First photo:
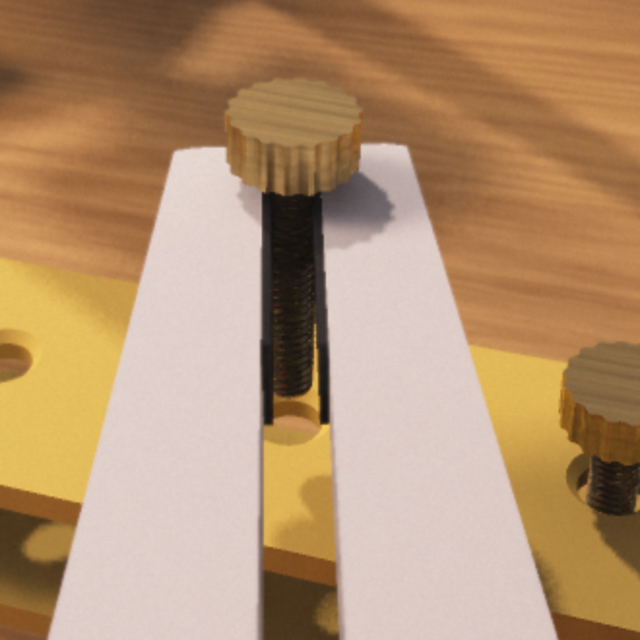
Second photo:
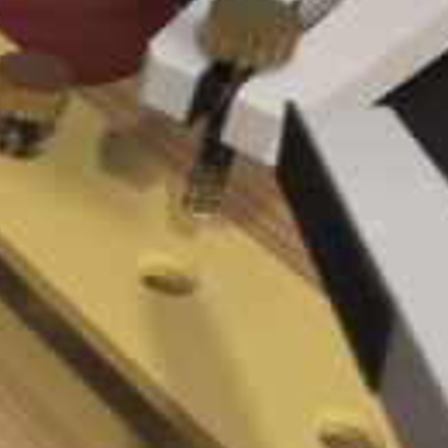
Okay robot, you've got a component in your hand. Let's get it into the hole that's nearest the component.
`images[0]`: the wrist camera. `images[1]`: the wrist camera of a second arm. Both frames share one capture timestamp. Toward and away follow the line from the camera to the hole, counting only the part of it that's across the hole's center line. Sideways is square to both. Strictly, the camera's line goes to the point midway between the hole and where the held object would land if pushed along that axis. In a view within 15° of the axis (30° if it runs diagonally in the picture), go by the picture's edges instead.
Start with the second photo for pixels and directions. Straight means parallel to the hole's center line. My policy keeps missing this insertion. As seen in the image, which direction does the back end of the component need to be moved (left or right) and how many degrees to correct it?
Right, 2 degrees
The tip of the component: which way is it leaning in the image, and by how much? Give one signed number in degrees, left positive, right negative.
-2°
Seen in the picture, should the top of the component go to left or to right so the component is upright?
right
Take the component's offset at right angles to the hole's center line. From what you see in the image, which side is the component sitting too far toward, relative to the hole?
The right
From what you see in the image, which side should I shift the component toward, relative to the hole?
The left
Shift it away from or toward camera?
Toward
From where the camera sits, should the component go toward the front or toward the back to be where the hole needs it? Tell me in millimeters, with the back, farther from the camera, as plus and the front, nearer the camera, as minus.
-4.0 mm
